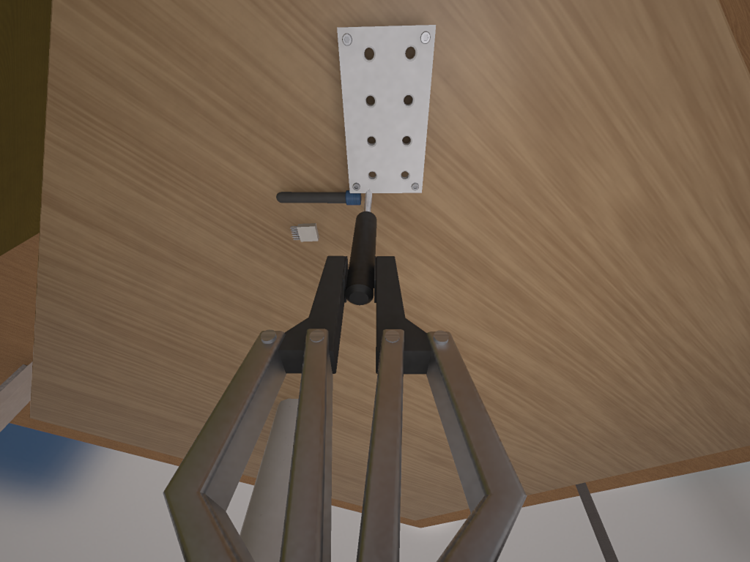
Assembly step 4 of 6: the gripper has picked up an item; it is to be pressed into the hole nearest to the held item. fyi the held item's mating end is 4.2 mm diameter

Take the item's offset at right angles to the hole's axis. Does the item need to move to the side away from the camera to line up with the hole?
Yes
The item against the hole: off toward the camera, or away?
toward the camera
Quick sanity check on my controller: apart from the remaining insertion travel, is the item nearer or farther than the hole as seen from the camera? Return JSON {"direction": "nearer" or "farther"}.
{"direction": "nearer"}
